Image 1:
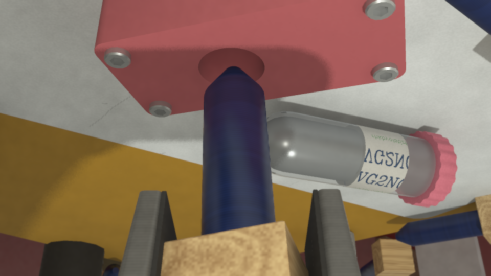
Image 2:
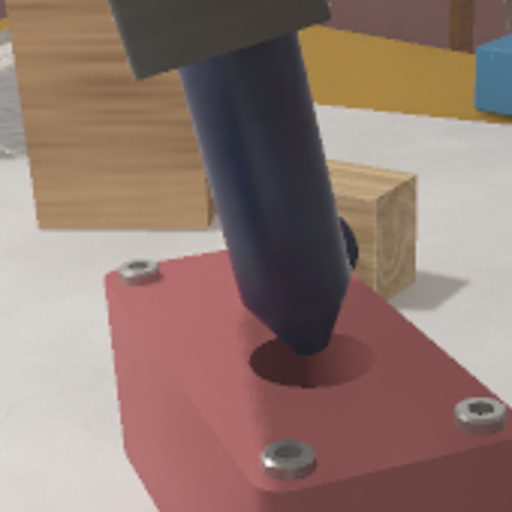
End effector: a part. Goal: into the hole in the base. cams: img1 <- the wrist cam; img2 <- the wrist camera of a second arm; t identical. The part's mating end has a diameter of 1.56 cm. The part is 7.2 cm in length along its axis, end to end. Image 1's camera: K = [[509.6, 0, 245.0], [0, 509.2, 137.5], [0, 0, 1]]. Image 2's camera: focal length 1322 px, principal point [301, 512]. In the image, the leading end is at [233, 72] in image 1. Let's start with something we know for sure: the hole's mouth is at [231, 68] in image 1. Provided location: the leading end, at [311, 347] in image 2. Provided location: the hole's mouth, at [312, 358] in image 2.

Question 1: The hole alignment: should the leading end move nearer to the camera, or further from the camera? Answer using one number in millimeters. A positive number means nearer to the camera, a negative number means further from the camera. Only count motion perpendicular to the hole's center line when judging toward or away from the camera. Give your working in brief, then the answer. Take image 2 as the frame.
Image 2: leading end at [311, 347], hole at [312, 358]
Image 1: leading end at [233, 72], hole at [231, 68]
Let g be the gap along the axis, d the offset away from image 2's camera, and s the offset to the right in image 2
s ≈ -0.1 mm
In image 2 it looks 1.6 mm out along the axis: 0.9 g + 0.44 d = 1.6
In image 1 it looks 0.5 mm across the axis (right is positive): 1.0 d - 0.06 s = 0.5
Solving: g = 1.5 mm, d = 0.5 mm
Answer: 0.5

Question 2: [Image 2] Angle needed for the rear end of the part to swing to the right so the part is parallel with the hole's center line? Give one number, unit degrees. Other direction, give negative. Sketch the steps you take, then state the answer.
Leading end at [311, 347]
30 mm back along its center line: [259, 139]
If it were straight, that would be at [304, 134]
The difference has a component of 45.5 px to the left
At about 7.8 px/mm, that's 45.5 / 7.8 = 5.8 mm
Its rear end leans asin(5.8 / 30) = 11° that way, so its leading end points to the right
Answer: 11

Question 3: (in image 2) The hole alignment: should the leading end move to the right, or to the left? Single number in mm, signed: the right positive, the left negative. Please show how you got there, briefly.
Leading end at [311, 347], hole at [312, 358]
Gap along the axis ≈ 1.5 mm
Pushed straight in, it lands at [311, 357]
Its miss has a component of 0.7 px to the left
Scale that way ≈ 7.12 px/mm
Offset = 0.7 / 7.12 = 0.1 mm
Answer: 0.1

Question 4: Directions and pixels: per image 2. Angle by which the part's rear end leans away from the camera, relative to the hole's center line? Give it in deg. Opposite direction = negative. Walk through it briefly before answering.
If it were straight, the part would be seen about 65° from end-on
It's seen about 66° from end-on
Its rear end leans 66 - 65 = 1° further from the camera, so its leading end points nearer to the camera
Answer: 1
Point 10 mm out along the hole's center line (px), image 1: [231, 99]
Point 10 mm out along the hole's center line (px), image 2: [310, 292]
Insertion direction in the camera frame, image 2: [0.03, 0.84, 0.54]
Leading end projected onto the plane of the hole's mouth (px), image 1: [233, 68]

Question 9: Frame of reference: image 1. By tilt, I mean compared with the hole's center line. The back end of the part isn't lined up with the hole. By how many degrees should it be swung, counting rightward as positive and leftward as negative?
-2°

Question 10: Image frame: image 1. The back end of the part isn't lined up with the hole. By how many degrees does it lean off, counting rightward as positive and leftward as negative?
+2°
